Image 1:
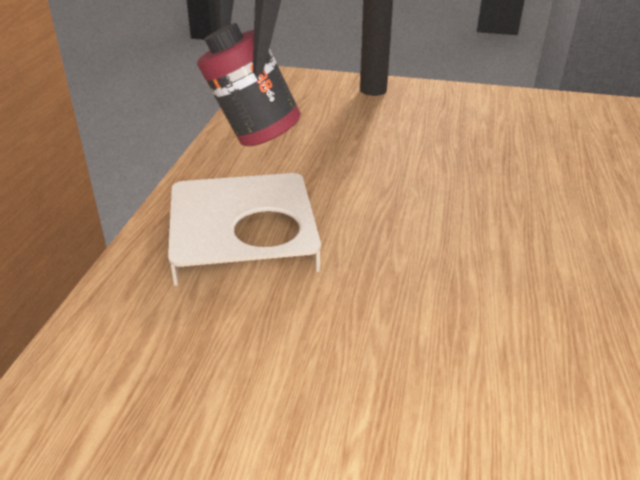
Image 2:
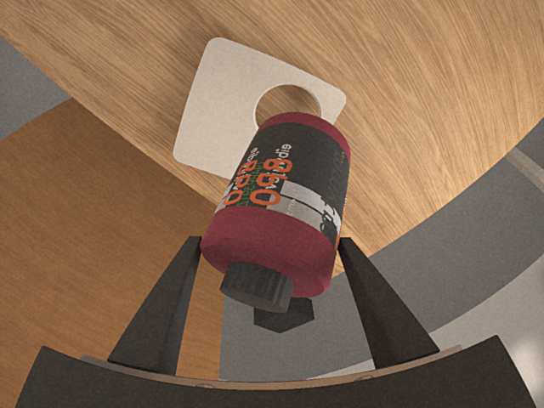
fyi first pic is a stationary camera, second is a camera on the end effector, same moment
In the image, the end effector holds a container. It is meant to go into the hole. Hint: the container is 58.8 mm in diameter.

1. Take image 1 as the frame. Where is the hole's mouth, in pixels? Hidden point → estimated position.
[266, 226]
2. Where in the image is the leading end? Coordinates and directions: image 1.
[271, 129]
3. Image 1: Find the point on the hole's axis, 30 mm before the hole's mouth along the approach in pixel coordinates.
[265, 199]
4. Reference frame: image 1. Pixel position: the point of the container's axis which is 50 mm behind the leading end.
[244, 77]
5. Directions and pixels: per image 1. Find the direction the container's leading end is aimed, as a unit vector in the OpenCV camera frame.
[0.41, 0.79, 0.45]
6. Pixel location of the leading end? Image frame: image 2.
[302, 151]
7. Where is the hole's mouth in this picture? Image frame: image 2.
[287, 116]
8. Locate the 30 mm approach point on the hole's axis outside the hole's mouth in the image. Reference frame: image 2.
[290, 126]
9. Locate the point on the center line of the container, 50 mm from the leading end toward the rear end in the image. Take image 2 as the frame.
[279, 220]
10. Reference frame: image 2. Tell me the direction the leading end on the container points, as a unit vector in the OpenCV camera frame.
[0.29, -0.79, 0.53]
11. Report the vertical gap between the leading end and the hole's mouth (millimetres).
97.9 mm
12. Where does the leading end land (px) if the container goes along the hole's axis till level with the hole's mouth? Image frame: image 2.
[287, 106]
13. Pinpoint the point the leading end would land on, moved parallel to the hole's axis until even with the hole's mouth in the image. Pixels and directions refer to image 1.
[275, 222]
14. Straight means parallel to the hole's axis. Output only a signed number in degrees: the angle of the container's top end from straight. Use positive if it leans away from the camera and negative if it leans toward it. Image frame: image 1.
9
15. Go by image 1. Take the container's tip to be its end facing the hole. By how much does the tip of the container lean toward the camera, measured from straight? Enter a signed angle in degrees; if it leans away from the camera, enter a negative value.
9°
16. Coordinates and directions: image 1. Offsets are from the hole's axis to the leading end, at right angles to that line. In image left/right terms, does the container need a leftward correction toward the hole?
Yes
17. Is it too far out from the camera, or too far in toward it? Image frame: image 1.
Too far out from the camera, 5.1 mm.
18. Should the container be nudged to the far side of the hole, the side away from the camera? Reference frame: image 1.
No
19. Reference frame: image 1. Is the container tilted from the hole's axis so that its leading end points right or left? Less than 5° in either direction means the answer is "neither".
Right
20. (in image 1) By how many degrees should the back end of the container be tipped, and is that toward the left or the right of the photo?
24°, toward the right.
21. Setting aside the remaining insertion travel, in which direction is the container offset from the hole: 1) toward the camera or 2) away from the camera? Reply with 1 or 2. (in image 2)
1
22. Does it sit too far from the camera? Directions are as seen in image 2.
No.
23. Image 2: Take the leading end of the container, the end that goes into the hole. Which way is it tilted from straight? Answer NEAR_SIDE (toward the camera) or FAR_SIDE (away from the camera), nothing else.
NEAR_SIDE
